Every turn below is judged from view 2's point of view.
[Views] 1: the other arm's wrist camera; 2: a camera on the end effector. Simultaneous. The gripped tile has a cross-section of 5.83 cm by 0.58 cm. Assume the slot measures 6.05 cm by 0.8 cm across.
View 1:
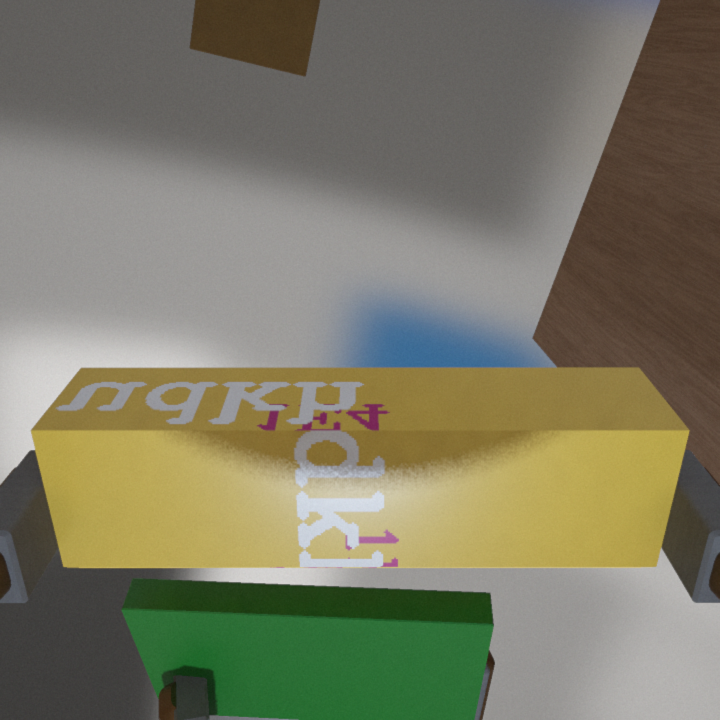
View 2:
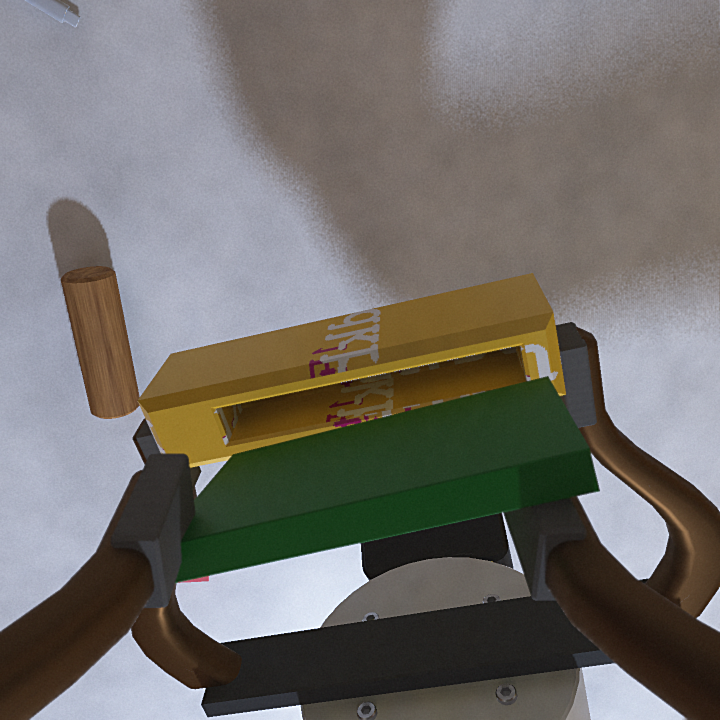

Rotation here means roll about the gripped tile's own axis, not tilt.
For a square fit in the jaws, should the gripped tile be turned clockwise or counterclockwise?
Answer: clockwise

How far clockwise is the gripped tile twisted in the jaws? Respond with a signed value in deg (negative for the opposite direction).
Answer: -16
